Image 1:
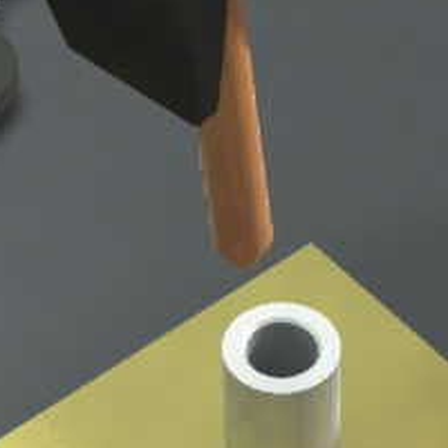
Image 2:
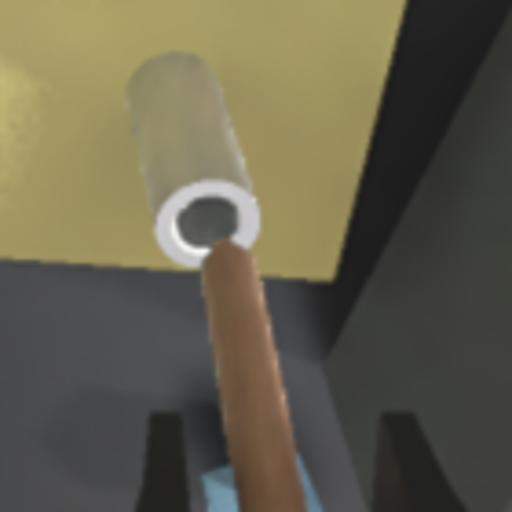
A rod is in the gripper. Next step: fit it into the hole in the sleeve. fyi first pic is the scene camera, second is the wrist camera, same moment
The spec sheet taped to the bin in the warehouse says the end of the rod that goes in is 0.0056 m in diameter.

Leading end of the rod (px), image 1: [245, 261]
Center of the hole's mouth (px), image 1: [281, 347]
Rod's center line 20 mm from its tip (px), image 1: [225, 113]
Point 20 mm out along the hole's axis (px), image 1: [280, 202]
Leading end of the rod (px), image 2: [224, 247]
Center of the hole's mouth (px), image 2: [208, 224]
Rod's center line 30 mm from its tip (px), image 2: [264, 465]
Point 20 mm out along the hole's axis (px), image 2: [244, 358]
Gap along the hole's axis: 9.1 mm
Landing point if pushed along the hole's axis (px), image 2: [208, 191]
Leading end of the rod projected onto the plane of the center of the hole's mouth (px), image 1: [246, 325]

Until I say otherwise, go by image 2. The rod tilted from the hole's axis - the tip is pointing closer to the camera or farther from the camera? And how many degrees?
Farther, 3°

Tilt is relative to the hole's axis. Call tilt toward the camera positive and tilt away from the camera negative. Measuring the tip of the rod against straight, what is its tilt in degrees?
-3°

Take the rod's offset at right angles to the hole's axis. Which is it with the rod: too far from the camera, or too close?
Too close to the camera, 4.1 mm.

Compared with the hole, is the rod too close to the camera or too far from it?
Too close

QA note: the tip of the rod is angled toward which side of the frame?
Right

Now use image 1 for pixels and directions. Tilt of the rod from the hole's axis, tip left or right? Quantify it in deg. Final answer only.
Right, 4°
